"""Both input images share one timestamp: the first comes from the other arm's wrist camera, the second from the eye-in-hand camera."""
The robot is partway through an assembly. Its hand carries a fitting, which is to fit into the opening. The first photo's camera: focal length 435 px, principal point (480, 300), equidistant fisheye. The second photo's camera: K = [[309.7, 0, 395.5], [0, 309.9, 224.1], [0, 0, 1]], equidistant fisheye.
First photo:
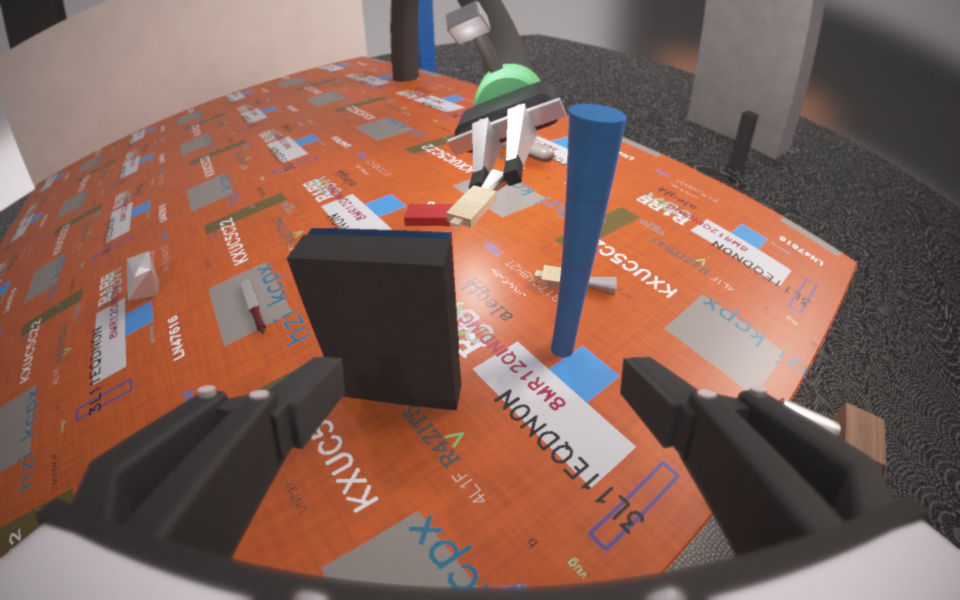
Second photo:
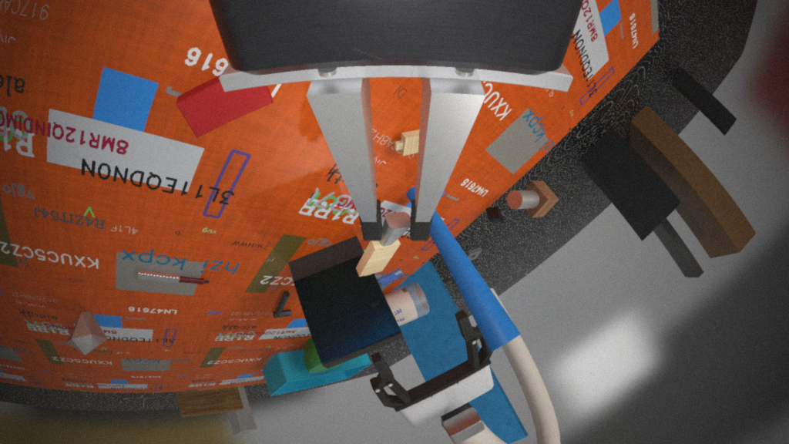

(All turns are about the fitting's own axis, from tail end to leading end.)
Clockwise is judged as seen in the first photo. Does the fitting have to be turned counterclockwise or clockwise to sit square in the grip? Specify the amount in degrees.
Counterclockwise, 25°
